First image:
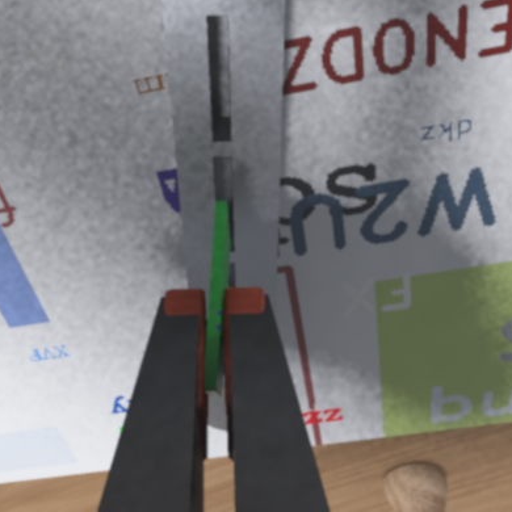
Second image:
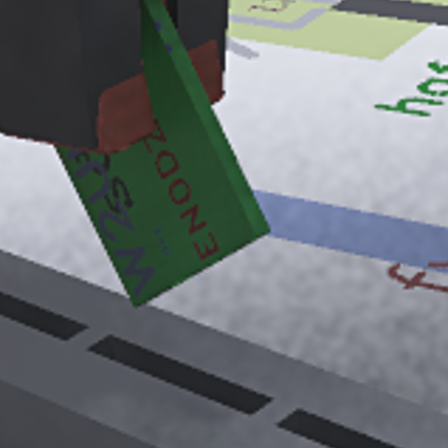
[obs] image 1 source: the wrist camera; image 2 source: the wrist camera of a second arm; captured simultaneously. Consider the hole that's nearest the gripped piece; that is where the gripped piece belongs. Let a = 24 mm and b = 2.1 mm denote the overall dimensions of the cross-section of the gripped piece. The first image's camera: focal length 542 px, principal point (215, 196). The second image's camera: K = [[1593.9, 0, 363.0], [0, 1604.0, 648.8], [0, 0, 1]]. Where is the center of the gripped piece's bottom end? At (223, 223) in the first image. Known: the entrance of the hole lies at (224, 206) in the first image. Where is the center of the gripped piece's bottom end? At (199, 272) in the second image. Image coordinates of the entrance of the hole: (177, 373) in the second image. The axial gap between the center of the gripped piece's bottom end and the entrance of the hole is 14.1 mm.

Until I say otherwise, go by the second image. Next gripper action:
Swing the gripped piece's back end 18.9 deg right and 29.8 deg closer to the camera, pivoting on its leading end. Move the gripped piece 4.0 mm left and 3.9 mm farther from the camera. Then guide it straight in.
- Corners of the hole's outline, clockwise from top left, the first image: (212, 156), (232, 155), (234, 251), (217, 252)
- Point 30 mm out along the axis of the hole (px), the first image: (227, 300)
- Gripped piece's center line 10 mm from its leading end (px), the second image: (156, 184)
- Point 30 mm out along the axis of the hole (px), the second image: (139, 116)
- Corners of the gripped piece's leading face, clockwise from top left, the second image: (134, 308), (257, 238), (271, 231), (148, 302)
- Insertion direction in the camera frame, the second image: [0.05, 0.76, 0.65]
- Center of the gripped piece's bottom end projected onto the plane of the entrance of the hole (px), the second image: (214, 387)
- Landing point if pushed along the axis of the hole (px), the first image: (222, 185)
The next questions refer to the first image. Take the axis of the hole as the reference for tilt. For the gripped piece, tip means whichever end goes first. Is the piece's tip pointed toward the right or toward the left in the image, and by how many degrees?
Toward the right, 4.5°
